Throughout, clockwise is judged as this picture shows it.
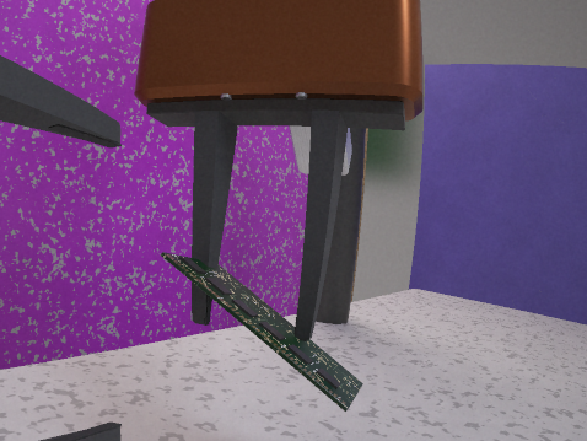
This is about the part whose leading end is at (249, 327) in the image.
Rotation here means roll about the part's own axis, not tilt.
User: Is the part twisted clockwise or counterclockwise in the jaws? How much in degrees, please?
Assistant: Clockwise, 30 deg
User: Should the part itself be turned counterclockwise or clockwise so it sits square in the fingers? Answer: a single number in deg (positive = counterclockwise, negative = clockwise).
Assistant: 30
